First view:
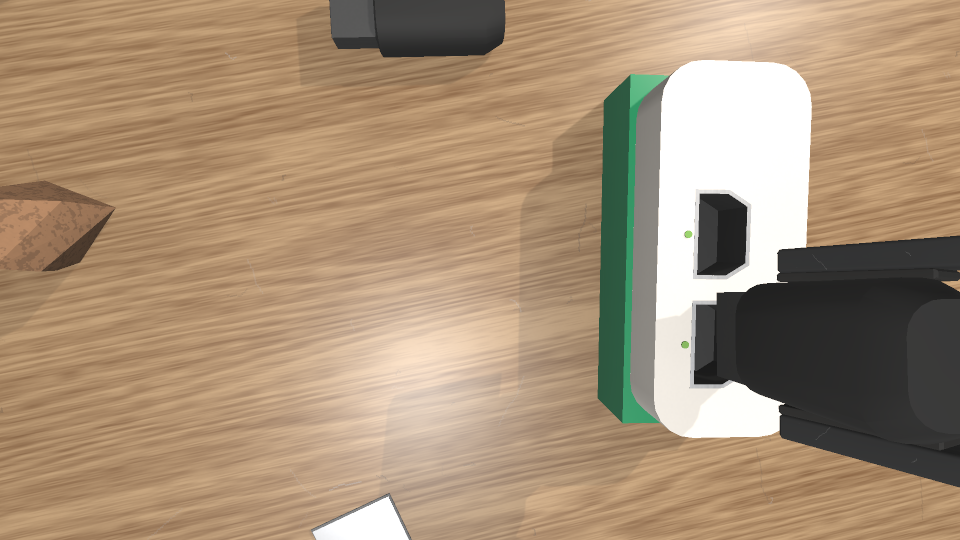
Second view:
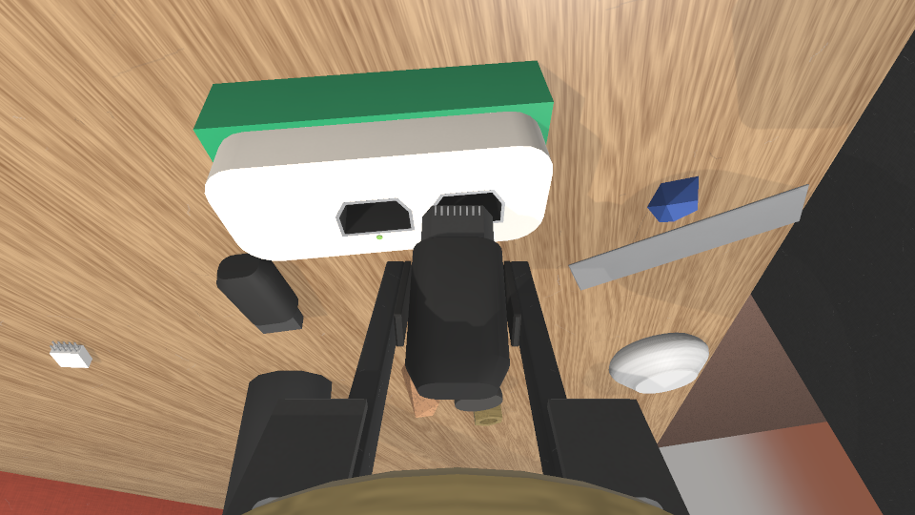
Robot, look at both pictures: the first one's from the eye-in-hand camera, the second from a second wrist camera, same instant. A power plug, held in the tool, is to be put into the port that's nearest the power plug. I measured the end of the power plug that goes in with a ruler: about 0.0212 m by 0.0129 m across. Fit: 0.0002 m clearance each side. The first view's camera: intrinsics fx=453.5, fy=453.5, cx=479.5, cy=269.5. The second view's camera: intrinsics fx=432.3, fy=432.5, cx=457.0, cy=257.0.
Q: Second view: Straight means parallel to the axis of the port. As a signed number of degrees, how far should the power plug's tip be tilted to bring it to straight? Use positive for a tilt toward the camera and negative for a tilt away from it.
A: -3°

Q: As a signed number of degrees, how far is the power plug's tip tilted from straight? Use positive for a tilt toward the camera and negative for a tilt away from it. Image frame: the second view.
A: +3°

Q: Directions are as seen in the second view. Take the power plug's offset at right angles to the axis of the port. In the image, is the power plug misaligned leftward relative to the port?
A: Yes

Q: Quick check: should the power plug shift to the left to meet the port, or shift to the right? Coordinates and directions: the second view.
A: It should shift to the right.

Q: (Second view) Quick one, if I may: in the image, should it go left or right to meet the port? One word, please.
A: right

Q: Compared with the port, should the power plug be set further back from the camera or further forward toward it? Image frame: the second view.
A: Further back

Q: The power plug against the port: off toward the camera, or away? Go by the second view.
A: toward the camera

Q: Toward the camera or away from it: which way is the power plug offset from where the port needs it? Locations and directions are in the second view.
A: Toward

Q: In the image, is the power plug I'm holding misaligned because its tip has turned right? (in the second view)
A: Yes
